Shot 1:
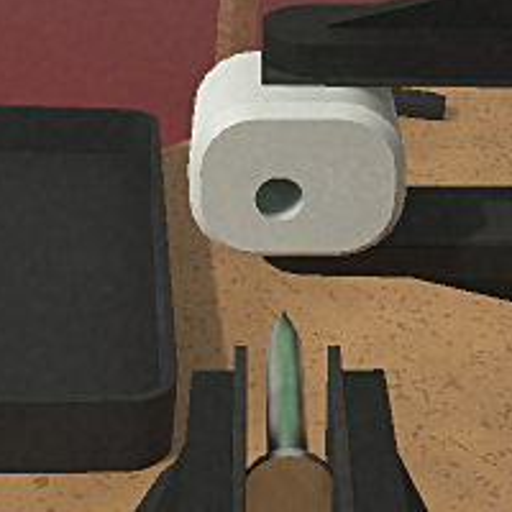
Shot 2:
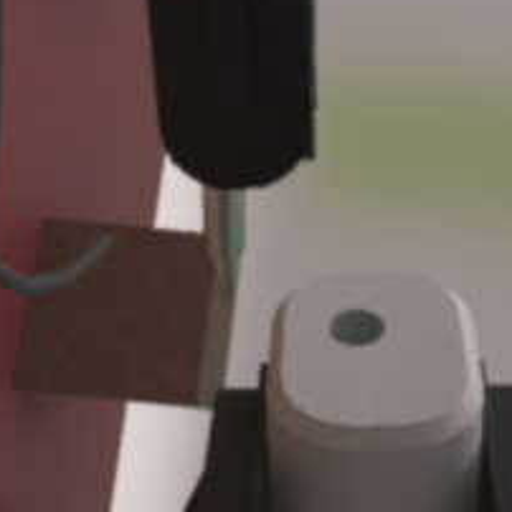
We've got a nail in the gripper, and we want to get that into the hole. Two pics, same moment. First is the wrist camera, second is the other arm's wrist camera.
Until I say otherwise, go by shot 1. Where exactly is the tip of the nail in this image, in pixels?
(283, 312)
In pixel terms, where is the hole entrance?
(279, 199)
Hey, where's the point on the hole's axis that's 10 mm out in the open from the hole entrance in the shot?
(281, 246)
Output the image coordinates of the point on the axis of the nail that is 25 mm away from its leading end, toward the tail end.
(288, 467)
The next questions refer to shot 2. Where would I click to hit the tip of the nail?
(227, 296)
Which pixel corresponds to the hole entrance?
(356, 327)
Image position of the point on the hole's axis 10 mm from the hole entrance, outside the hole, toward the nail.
(356, 239)
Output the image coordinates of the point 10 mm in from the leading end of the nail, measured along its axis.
(224, 206)
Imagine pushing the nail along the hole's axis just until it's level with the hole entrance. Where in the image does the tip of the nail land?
(228, 332)
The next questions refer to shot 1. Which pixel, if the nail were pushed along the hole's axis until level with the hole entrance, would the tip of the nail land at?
(282, 292)
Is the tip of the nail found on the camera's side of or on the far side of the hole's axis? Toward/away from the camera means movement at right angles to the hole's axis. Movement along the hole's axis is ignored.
Far side
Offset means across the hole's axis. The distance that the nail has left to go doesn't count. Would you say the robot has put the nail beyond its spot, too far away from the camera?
Yes
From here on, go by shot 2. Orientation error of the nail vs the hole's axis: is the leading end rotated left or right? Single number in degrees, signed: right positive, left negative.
-0.1
